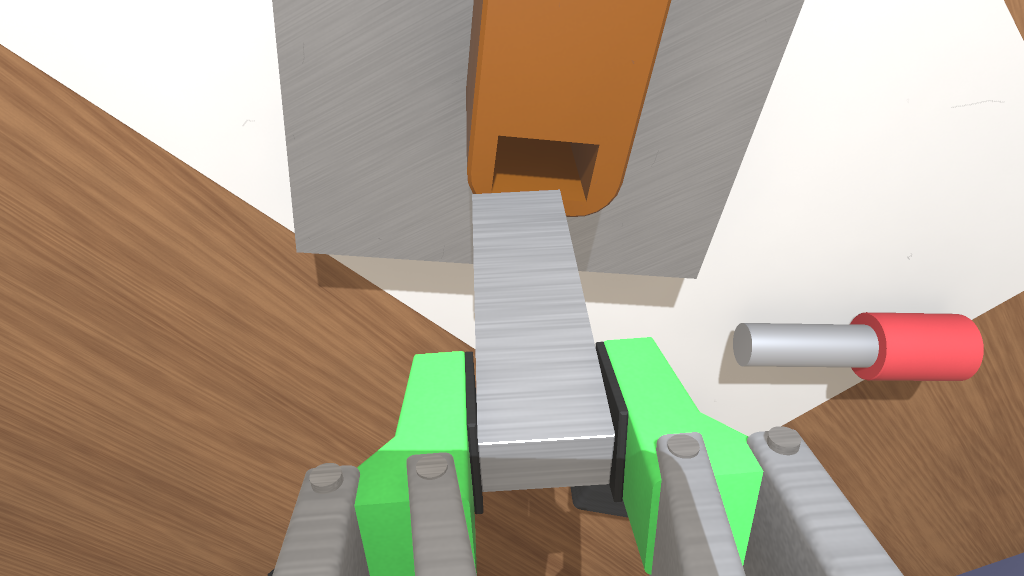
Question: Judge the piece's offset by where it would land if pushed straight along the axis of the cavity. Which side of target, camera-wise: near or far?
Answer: Far.
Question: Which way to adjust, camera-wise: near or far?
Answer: Near.
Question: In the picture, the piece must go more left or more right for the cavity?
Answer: More right
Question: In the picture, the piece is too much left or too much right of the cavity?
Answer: Too much left
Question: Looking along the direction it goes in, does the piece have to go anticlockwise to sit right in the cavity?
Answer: No
